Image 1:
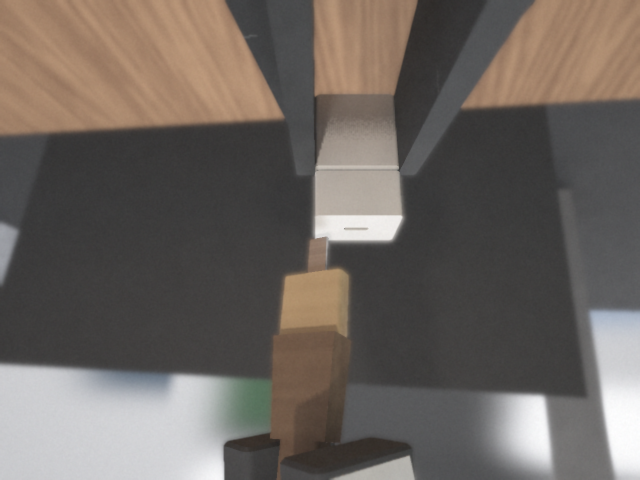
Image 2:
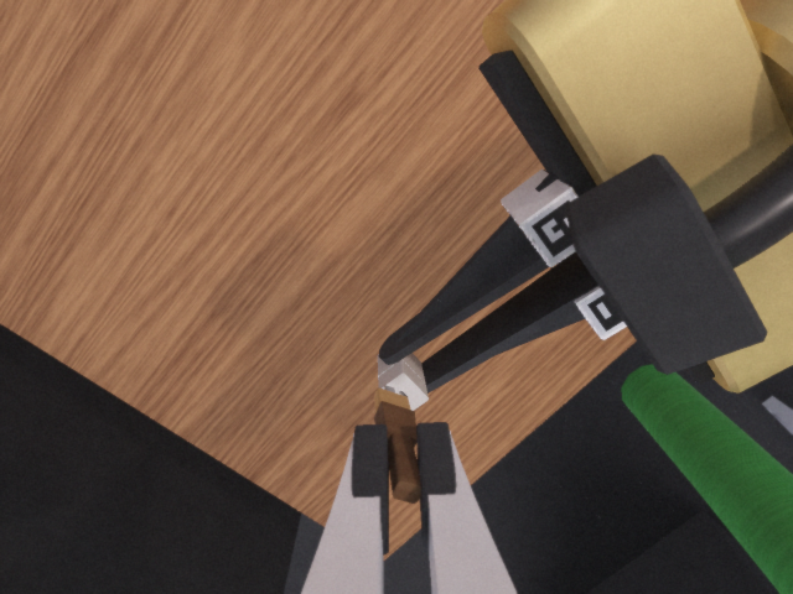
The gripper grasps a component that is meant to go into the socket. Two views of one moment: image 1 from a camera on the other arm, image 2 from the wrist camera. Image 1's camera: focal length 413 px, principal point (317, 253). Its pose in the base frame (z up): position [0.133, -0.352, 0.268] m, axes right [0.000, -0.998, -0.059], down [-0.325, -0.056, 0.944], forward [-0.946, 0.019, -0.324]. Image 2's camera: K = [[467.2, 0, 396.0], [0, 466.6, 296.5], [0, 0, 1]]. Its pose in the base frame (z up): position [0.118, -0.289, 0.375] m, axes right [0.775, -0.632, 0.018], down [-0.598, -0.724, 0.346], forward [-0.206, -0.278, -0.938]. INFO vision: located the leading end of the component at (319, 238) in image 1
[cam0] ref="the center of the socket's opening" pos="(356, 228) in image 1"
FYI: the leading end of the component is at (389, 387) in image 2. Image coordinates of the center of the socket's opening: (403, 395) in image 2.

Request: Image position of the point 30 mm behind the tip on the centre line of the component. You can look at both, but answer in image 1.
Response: (306, 430)
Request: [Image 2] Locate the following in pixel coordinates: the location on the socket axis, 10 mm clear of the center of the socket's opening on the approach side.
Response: (406, 413)
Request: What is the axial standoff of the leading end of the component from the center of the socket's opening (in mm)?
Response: 1.3 mm
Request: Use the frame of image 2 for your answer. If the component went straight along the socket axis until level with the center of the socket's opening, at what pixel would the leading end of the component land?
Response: (389, 385)
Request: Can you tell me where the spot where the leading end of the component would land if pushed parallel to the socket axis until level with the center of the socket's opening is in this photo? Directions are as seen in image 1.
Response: (319, 231)
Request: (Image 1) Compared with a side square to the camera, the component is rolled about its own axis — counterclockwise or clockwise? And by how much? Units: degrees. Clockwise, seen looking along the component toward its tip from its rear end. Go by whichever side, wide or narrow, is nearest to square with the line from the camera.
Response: counterclockwise, 30°
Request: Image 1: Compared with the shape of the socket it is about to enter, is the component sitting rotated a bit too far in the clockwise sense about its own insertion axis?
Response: No
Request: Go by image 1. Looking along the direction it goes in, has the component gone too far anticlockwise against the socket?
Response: Yes
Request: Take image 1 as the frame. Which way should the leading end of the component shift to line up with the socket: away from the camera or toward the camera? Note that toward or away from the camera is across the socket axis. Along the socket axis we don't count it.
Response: toward
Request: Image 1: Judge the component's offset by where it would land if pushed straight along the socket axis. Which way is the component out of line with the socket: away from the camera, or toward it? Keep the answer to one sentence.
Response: It is out of line away from the camera.
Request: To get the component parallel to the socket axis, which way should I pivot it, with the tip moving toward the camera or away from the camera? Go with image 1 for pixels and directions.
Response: toward
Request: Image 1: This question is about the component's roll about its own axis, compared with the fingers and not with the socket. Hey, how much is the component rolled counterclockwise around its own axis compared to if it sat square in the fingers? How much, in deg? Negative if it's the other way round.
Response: -24
